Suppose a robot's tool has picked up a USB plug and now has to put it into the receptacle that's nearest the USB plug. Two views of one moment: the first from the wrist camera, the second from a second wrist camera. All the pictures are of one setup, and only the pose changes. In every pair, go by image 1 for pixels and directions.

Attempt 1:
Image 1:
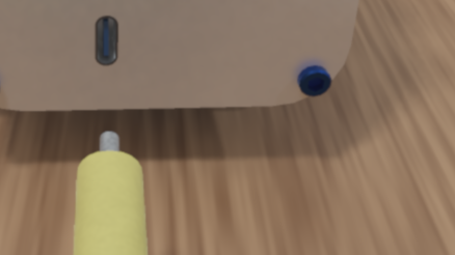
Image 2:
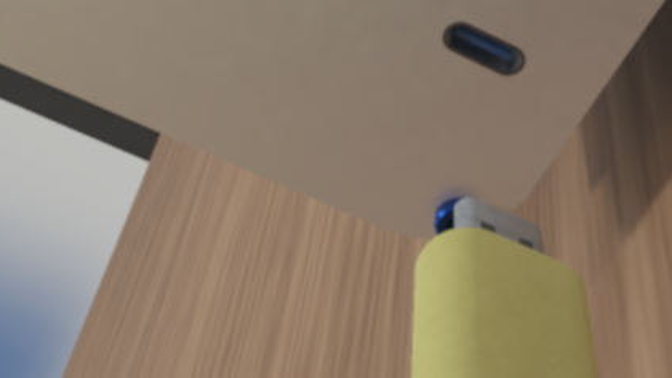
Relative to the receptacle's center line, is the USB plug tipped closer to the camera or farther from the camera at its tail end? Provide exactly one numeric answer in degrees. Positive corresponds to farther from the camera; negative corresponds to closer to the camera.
+1.0
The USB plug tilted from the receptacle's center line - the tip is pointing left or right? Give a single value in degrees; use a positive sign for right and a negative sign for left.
+2.7
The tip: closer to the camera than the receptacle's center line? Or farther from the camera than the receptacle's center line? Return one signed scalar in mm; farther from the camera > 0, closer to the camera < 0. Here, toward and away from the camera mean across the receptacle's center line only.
+1
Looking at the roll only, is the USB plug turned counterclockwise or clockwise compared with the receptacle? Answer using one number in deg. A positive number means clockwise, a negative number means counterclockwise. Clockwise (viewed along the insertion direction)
0.0
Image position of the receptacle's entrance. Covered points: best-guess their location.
(106, 41)
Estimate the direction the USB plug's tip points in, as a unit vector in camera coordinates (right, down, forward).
[0.01, -0.47, 0.88]

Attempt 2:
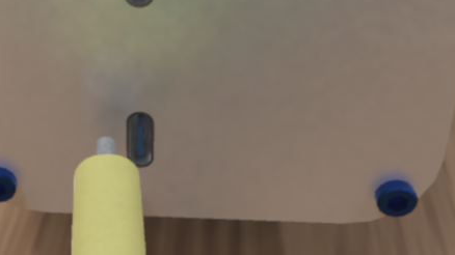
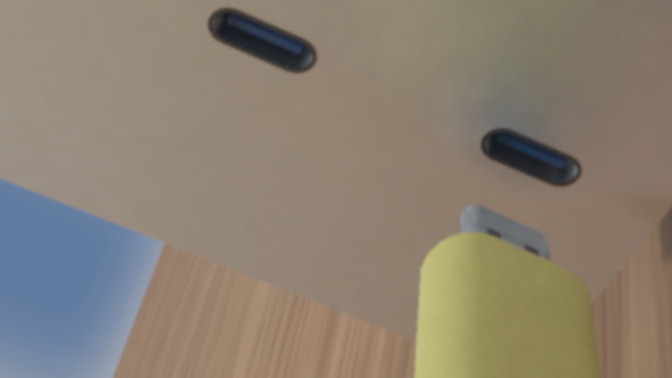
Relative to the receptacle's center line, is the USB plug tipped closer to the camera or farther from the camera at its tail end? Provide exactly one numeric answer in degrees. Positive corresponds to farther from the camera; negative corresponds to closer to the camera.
-0.3
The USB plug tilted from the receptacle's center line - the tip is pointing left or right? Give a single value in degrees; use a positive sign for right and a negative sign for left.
-5.0
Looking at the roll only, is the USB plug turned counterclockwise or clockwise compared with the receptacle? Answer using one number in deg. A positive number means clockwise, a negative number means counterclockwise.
+1.8
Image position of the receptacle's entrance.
(140, 140)
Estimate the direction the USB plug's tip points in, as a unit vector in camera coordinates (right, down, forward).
[0.00, -0.44, 0.90]

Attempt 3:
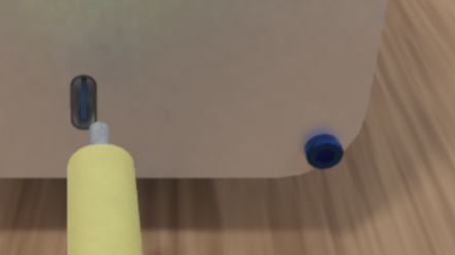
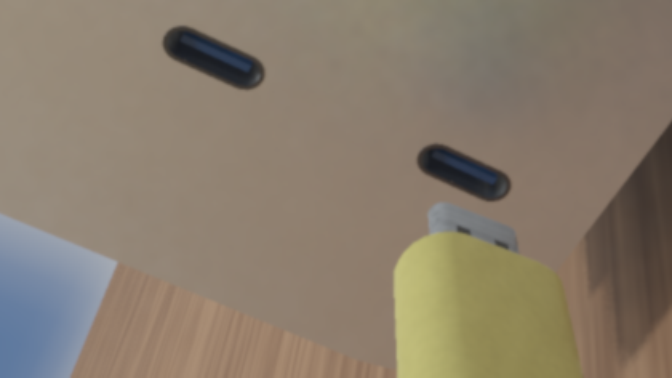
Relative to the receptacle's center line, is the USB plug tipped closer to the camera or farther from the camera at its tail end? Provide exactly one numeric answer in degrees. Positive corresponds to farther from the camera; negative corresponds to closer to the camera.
+5.0
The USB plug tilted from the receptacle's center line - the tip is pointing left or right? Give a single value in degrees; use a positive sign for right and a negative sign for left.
-1.5
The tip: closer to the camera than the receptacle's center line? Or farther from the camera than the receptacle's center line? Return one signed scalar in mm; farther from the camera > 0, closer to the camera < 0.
0
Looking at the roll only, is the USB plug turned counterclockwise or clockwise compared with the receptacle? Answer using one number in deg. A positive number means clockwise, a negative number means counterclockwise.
0.0
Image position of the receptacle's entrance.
(83, 102)
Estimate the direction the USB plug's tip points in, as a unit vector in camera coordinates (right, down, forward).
[-0.03, -0.52, 0.86]

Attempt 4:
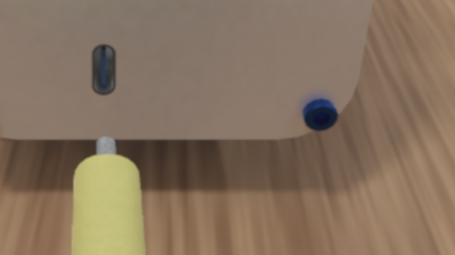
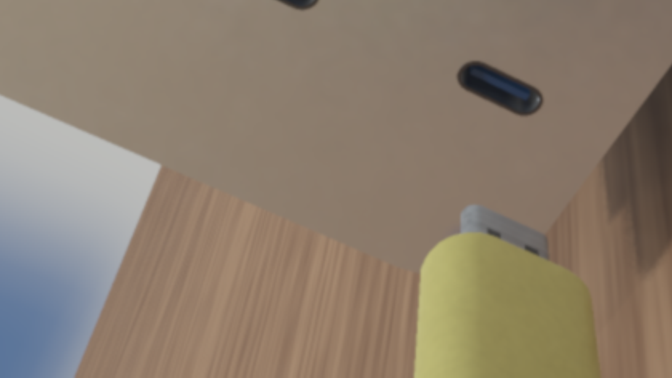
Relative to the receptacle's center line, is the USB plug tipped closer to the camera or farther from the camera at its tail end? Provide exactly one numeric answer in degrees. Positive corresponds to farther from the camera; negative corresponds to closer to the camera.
0.0
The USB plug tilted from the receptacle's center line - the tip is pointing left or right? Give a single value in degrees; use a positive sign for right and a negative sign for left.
0.0
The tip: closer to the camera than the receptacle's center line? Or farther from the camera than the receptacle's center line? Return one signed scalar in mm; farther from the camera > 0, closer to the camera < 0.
0
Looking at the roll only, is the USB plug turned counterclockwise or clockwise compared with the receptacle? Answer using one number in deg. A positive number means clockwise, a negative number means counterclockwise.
0.0
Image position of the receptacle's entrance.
(103, 70)
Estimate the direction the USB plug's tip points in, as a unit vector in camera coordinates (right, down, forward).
[0.00, -0.44, 0.90]

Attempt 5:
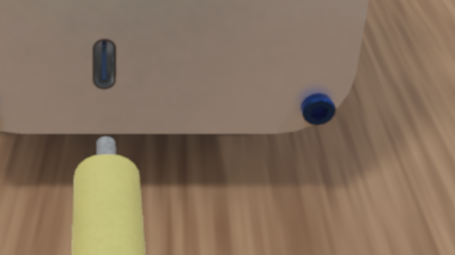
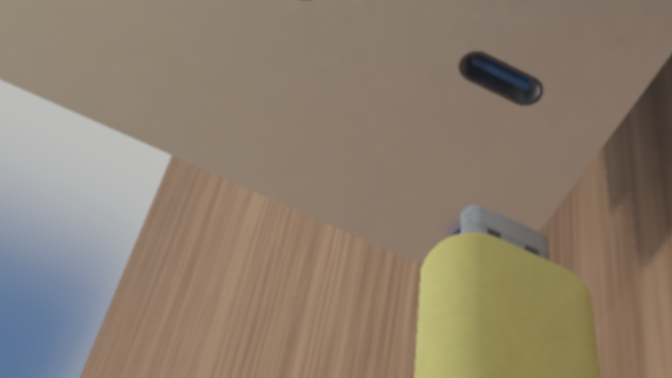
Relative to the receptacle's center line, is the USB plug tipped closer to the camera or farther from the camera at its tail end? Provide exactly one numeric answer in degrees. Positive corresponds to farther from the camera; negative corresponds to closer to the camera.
+0.4
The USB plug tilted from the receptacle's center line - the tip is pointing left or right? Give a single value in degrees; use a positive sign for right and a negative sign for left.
-0.1
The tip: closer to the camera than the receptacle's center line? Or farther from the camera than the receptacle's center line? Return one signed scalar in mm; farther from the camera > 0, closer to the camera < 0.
0
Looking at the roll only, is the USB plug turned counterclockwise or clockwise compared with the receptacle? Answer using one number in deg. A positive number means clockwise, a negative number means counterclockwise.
0.0
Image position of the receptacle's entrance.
(104, 64)
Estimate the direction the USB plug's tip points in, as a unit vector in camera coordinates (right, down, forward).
[0.00, -0.44, 0.90]
